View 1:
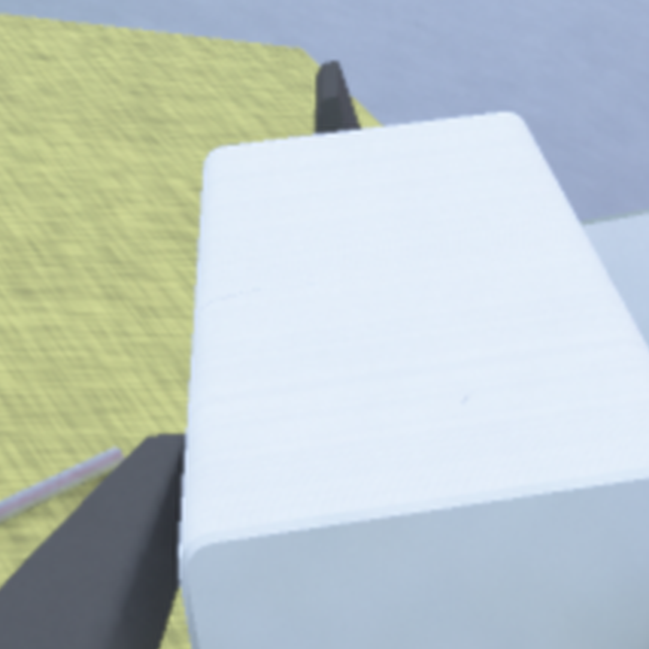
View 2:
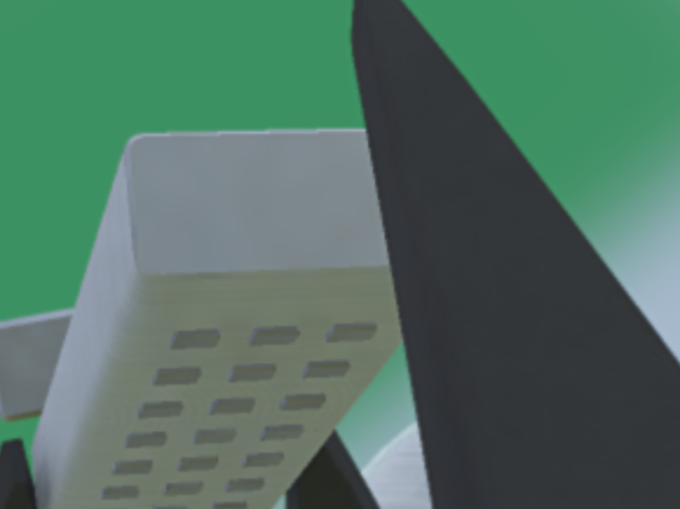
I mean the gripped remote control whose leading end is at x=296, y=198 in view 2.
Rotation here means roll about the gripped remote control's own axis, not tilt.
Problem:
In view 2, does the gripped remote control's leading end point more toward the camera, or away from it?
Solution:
Toward
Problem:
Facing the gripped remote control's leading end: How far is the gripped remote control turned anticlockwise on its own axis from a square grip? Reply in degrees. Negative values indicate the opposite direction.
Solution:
-5
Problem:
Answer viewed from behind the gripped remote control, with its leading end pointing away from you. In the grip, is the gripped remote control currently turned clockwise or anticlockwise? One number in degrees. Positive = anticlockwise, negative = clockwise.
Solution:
5
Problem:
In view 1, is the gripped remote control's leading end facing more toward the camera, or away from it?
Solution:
Away
